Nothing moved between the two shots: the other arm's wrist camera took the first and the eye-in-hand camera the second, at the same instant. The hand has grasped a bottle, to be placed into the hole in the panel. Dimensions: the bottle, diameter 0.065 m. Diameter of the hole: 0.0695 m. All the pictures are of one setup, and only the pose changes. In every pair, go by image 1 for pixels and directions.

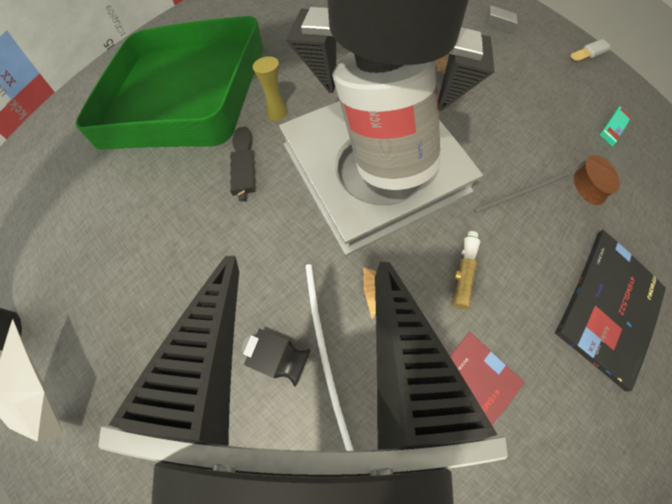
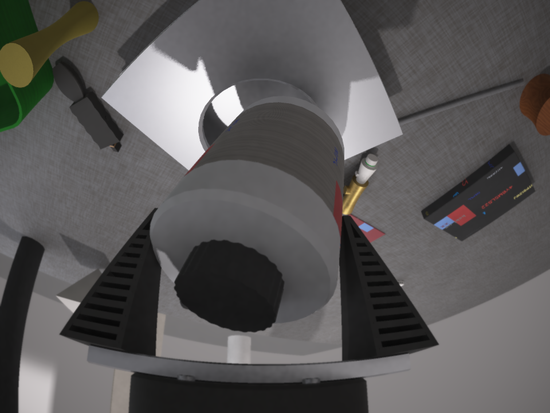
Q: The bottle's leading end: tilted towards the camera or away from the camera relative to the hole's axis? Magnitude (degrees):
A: Towards, 12 degrees
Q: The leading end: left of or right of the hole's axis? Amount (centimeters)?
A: Right, 1.37 cm
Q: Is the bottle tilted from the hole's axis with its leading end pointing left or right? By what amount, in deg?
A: Right, 15 degrees
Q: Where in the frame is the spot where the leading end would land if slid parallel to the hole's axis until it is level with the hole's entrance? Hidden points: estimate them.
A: (397, 169)
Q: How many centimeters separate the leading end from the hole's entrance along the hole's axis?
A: 1.16 cm

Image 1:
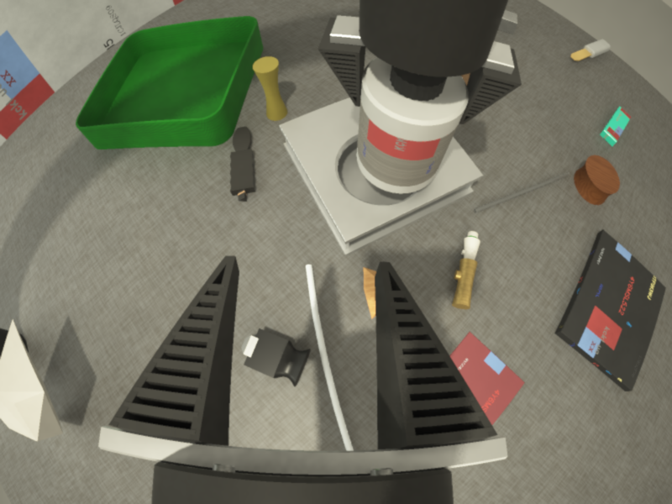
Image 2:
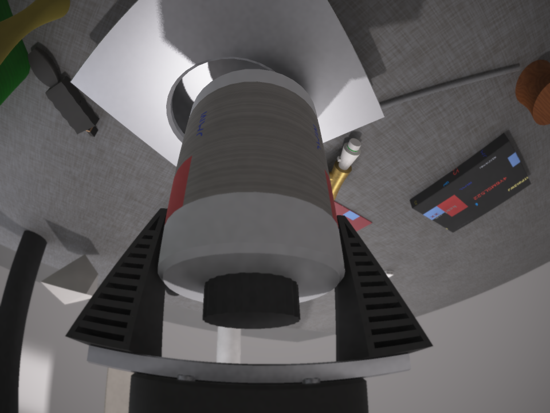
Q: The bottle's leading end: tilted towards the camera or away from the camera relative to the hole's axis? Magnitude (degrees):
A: Away, 2 degrees
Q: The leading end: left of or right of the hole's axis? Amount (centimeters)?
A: Right, 1.23 cm
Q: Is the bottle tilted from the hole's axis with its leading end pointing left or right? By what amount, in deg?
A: Left, 1 degree
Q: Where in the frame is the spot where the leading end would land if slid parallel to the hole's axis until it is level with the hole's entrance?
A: (396, 163)
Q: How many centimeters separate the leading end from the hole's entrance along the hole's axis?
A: 0.79 cm

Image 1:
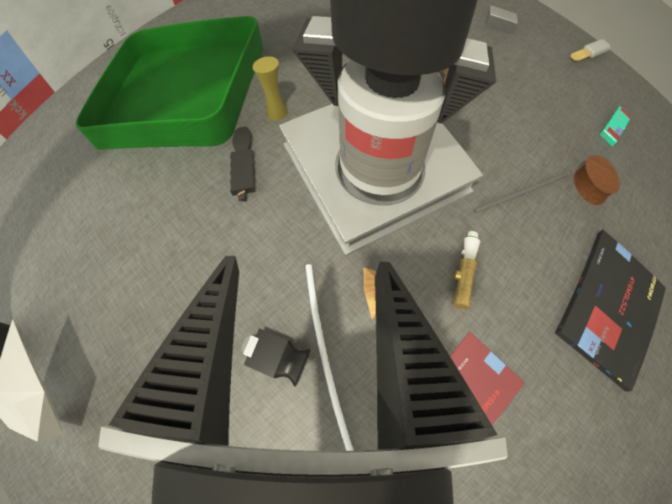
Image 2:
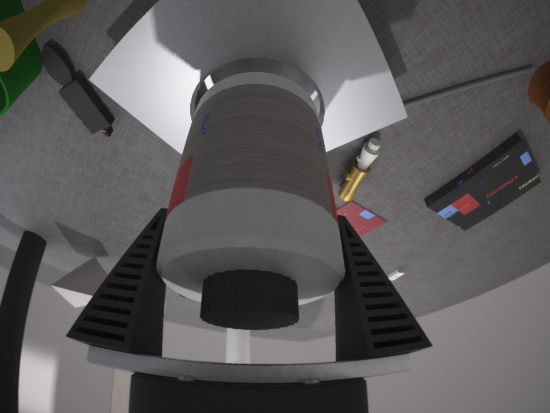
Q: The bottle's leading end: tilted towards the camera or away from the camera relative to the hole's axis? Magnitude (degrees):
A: 0 degrees
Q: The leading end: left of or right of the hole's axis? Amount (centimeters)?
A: 0.00 cm
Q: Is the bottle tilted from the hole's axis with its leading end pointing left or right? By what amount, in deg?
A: 0 degrees
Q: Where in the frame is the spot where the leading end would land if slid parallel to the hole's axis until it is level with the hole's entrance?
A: (380, 165)
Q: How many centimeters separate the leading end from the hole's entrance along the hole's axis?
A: 0.70 cm

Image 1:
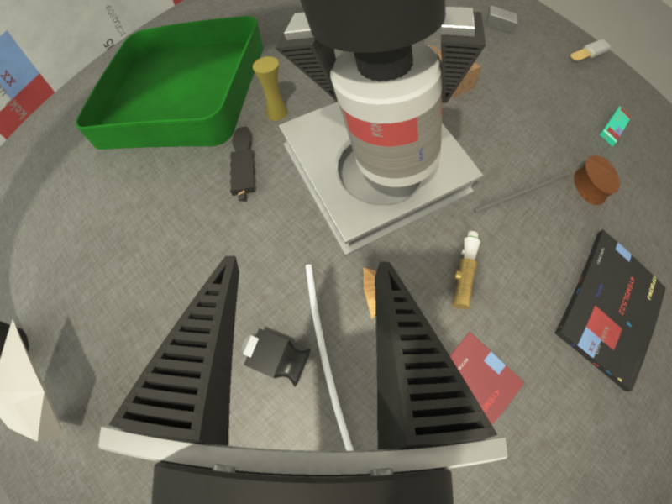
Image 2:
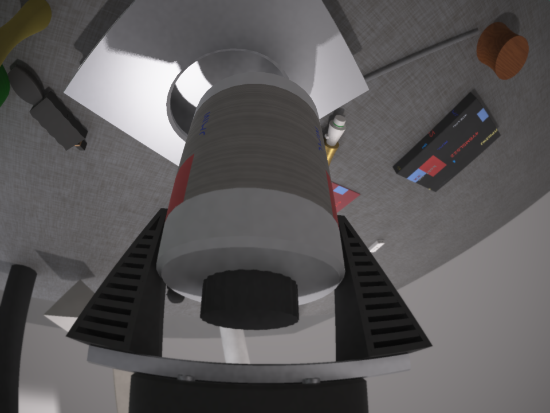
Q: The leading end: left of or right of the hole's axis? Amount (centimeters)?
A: Right, 1.17 cm
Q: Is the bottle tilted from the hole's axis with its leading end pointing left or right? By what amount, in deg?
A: Right, 11 degrees
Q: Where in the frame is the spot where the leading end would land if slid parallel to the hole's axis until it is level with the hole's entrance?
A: (395, 166)
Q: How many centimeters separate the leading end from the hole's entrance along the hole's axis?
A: 1.96 cm

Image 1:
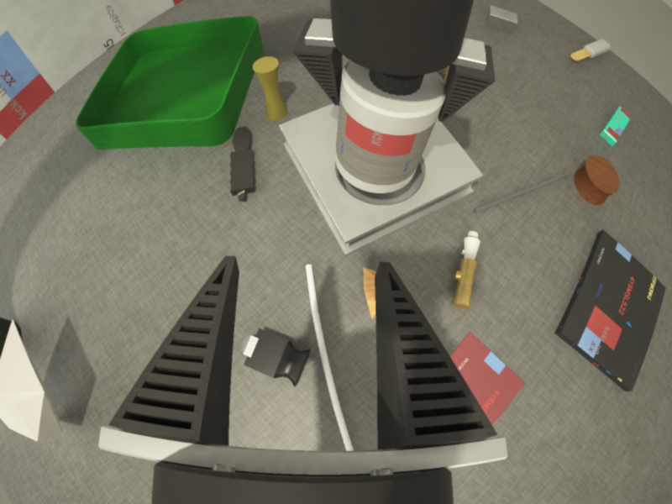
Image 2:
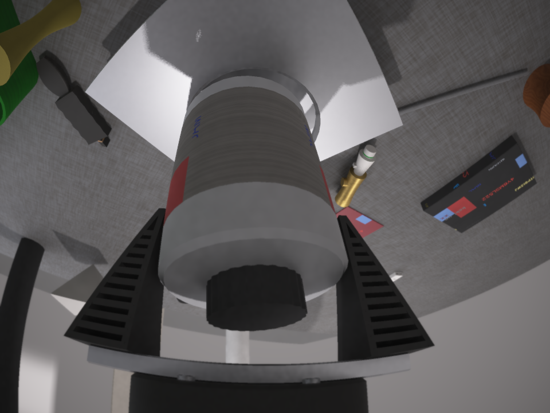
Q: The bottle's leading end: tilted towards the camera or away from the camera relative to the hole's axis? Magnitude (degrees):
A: Towards, 2 degrees
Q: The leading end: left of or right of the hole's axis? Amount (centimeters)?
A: Left, 0.44 cm
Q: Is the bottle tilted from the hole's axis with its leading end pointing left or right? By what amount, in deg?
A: Left, 4 degrees
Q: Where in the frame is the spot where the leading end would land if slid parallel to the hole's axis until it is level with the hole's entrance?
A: (375, 162)
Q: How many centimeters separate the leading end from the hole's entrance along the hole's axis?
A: 0.40 cm
